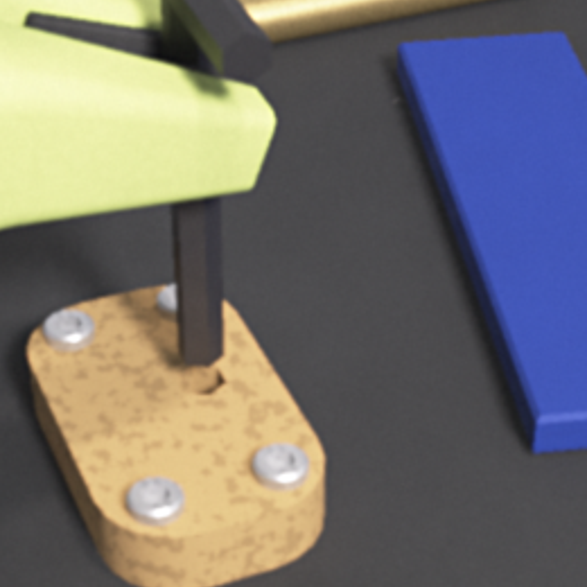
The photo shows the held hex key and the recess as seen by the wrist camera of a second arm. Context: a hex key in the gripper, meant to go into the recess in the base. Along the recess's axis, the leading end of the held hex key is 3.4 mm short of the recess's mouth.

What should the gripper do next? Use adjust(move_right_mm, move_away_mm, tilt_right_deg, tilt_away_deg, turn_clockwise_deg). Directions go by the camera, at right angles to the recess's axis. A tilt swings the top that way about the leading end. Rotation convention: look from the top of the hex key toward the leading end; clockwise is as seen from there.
adjust(-0.3, 0.0, -1, 2, 0)
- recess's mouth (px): [200, 380]
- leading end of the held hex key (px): [201, 355]
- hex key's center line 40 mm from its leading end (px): [188, 27]
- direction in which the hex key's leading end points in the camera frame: [0.00, 0.76, 0.65]
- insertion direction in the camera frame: [0.01, 0.78, 0.63]
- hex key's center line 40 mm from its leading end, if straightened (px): [183, 22]
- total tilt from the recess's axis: 2 degrees
